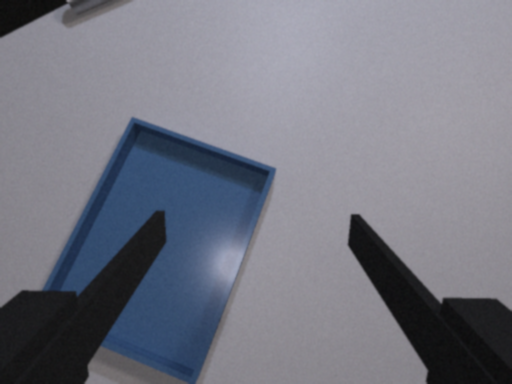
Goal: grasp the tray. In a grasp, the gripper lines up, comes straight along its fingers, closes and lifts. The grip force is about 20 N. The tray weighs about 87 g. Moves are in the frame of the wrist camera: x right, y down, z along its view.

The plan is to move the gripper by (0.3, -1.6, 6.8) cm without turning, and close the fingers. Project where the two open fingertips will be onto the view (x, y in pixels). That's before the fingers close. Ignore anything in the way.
(196, 194) and (325, 196)

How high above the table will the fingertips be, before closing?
2.9 cm

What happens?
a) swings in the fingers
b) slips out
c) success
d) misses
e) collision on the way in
d

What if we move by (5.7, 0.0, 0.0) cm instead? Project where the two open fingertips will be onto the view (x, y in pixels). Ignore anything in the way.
(275, 225) and (457, 228)

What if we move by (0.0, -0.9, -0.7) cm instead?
(162, 209) and (352, 212)
